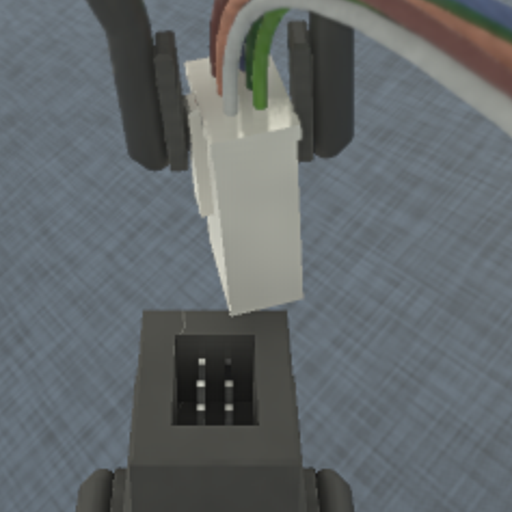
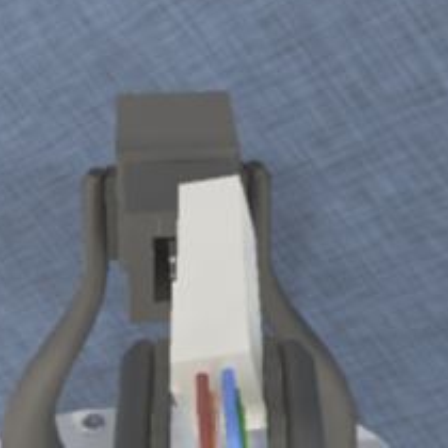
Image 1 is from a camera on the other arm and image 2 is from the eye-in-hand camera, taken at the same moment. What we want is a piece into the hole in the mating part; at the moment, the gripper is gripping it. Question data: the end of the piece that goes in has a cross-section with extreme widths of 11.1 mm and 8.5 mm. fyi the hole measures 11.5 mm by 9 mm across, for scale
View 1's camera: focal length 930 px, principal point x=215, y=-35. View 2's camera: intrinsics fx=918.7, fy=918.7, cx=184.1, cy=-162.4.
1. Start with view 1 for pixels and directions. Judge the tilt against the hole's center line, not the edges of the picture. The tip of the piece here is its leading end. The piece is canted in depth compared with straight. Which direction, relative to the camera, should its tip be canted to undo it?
Toward the camera

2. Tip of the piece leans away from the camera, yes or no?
Yes

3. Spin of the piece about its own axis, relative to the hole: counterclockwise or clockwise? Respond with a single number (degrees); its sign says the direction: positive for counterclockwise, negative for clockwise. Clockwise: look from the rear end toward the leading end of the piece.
12

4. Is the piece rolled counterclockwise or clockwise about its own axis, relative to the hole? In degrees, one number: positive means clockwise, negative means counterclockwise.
-12

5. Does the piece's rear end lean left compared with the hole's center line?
yes

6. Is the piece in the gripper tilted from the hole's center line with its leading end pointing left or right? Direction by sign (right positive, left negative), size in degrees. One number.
4

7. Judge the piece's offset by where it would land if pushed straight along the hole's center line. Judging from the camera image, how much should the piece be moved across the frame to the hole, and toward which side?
4 mm toward the left

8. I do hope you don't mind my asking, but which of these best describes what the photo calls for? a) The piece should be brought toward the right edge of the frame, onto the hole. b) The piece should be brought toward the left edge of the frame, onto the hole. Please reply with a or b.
b

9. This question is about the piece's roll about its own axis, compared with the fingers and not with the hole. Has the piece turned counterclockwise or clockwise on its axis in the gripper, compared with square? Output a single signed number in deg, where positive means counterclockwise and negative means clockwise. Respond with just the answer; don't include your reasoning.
11

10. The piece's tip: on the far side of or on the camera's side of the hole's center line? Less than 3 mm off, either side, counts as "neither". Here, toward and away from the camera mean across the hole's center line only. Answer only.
far side

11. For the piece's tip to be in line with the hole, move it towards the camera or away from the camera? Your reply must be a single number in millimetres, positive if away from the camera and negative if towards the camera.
-13
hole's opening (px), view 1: x=215, y=378
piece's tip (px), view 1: x=255, y=270
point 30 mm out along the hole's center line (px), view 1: x=215, y=157
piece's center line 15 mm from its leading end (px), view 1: x=247, y=182
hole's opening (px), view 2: x=183, y=268
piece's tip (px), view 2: x=217, y=208
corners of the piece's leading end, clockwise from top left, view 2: x=179, y=183, x=238, y=173, x=254, y=232, x=196, y=241
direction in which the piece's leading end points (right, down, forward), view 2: [0.02, -0.38, 0.92]
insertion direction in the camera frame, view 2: [-0.06, -0.26, 0.96]
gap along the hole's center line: 3 mm
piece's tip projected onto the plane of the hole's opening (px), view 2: x=215, y=194
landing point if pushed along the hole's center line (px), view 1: x=254, y=289
